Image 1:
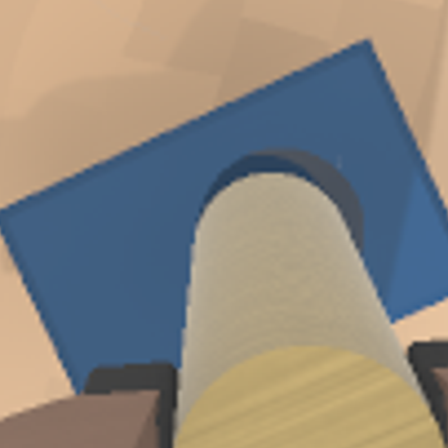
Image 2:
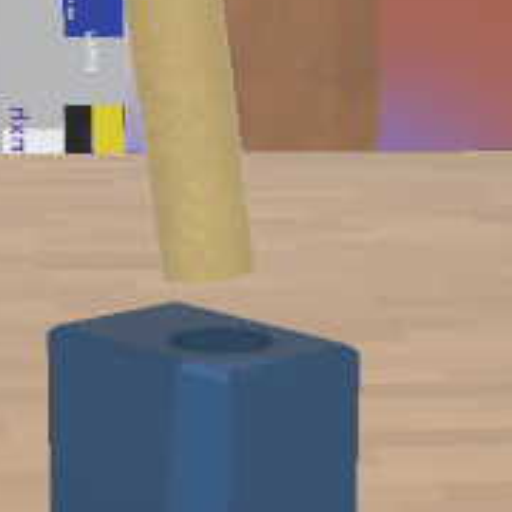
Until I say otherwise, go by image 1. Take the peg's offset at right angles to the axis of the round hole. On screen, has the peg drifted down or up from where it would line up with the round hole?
Down

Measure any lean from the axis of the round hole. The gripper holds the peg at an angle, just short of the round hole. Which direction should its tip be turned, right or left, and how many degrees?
Left, 2 degrees

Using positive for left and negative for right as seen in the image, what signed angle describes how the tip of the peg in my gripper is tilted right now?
-2°

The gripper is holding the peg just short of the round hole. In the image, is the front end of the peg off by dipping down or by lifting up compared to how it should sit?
up

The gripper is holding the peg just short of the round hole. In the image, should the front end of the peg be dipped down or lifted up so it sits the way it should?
down

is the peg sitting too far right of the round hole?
no

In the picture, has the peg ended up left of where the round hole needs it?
Yes
